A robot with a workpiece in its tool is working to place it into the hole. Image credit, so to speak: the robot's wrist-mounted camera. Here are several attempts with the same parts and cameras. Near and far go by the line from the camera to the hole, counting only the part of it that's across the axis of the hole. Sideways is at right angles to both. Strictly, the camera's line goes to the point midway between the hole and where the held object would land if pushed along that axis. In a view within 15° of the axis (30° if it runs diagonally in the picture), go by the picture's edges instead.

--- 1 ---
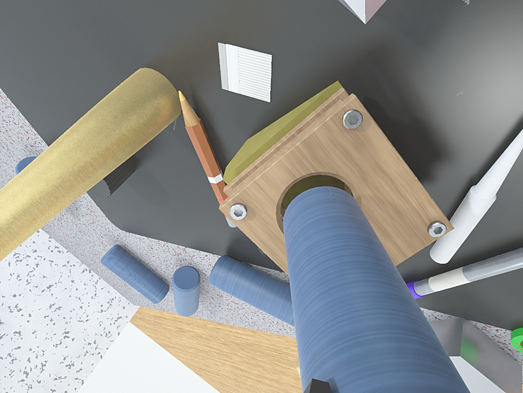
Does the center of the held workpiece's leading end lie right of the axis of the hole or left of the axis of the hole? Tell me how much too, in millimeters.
0.0 mm
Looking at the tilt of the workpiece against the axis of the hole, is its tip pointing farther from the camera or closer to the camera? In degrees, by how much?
0.0°
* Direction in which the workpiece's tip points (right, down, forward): [0.00, -0.41, 0.91]

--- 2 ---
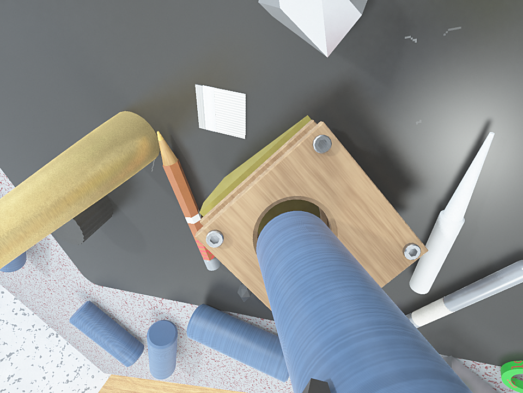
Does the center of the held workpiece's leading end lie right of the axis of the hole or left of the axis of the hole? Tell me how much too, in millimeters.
Left, 1.9 mm
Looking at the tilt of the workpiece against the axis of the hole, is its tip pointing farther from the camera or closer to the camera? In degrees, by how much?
Closer, 3.1°
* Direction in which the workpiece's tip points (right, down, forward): [-0.13, -0.28, 0.95]

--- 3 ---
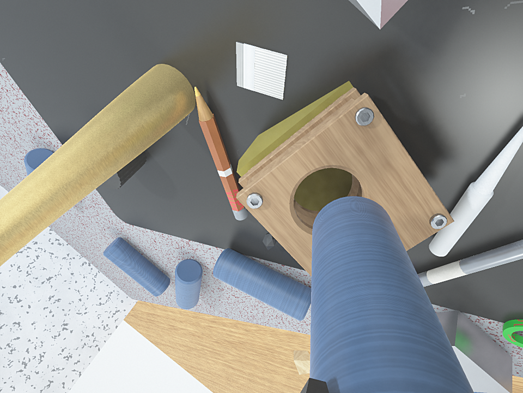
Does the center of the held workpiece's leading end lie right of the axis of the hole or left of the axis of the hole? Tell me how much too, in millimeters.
Right, 3.3 mm
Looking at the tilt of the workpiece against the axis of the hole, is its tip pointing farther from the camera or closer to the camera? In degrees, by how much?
Farther, 6.4°
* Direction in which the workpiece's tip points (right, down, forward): [0.15, -0.37, 0.92]

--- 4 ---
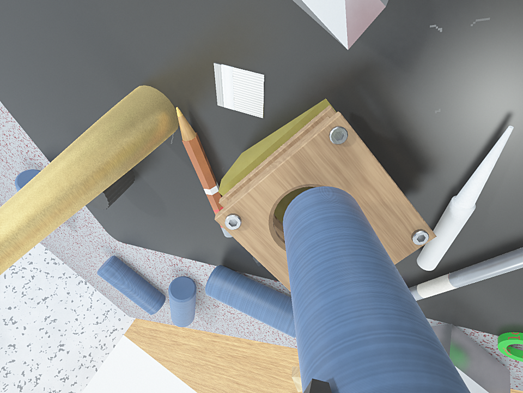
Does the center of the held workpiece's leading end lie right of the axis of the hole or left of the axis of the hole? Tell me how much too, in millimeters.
Right, 4.8 mm
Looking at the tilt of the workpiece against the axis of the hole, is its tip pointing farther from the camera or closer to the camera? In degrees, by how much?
Closer, 1.4°
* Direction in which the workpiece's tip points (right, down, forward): [0.00, -0.41, 0.91]

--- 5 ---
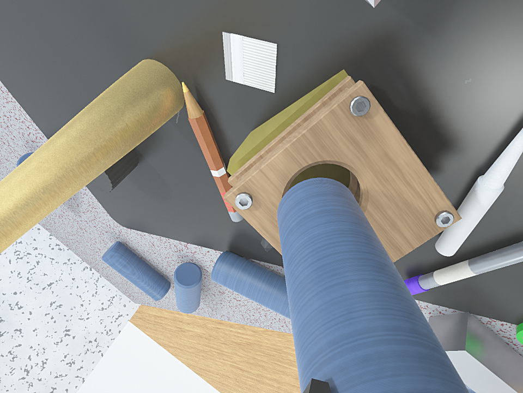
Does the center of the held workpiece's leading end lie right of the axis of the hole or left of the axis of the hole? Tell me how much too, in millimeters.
Left, 4.4 mm
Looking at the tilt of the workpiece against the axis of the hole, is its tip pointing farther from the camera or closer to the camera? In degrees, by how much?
Closer, 3.2°
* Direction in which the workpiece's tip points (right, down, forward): [-0.03, -0.46, 0.89]

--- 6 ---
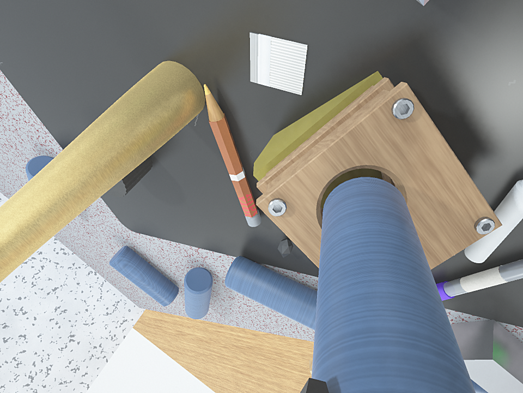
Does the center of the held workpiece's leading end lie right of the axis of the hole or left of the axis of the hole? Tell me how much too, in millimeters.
Right, 0.1 mm
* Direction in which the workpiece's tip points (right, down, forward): [0.19, -0.47, 0.86]

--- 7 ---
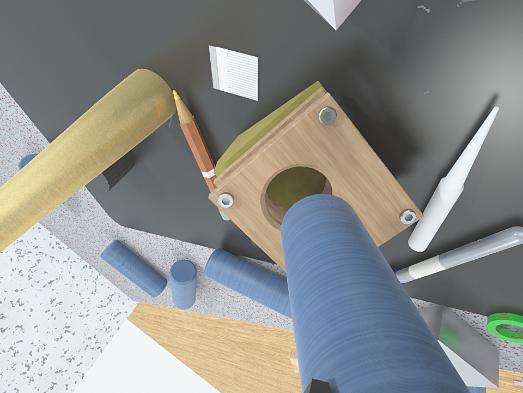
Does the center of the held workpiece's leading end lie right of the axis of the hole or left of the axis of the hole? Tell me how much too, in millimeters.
Right, 4.5 mm
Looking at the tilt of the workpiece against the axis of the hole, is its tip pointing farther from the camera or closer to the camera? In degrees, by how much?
Farther, 2.2°
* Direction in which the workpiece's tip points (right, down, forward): [-0.01, -0.37, 0.93]

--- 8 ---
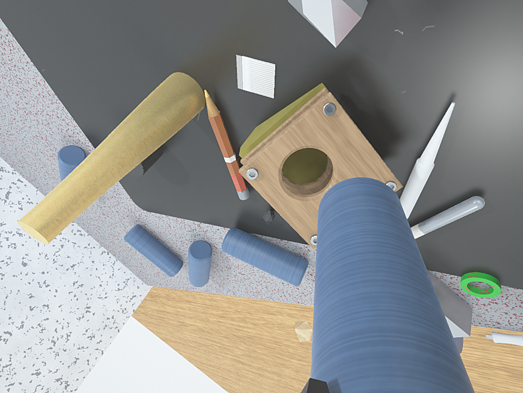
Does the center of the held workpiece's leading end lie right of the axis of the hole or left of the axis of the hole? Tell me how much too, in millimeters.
Right, 13.6 mm
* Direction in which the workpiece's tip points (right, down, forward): [0.17, -0.46, 0.87]
